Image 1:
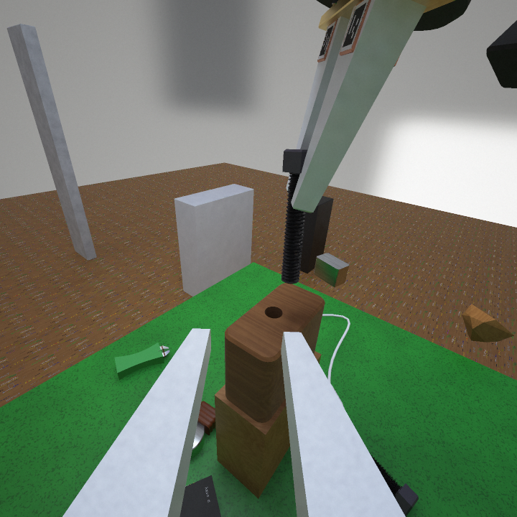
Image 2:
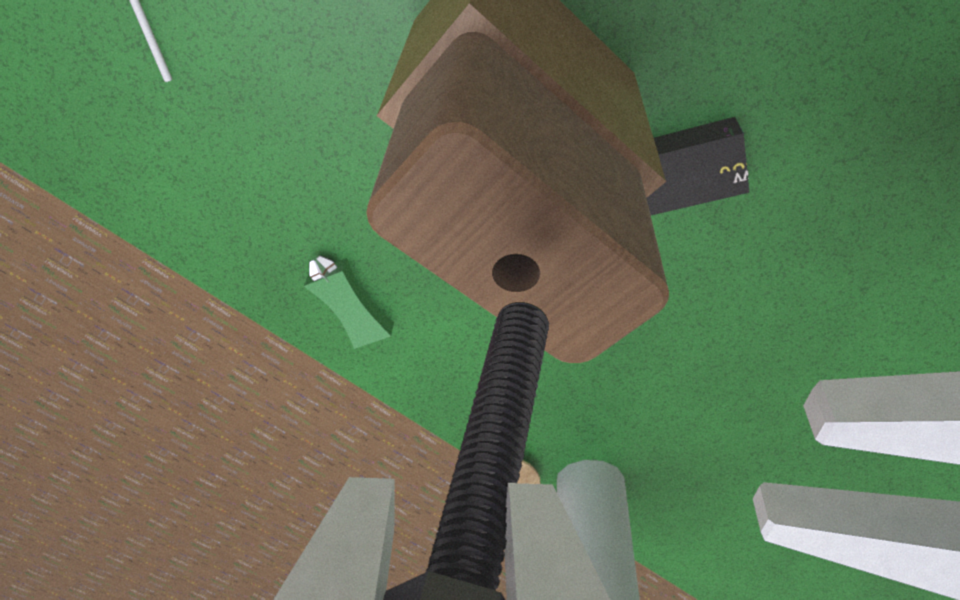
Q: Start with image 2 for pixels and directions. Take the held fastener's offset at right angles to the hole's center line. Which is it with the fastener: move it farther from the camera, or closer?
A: Move it farther from the camera, 8.3 mm.
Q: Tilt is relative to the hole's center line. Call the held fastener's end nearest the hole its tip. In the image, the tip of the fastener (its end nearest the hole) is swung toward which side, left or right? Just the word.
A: right
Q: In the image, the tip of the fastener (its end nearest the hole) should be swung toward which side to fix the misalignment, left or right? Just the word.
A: left
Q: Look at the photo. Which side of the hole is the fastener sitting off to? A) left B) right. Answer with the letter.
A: B
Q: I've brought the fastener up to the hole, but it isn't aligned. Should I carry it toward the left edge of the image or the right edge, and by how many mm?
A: The left edge, 1.9 mm
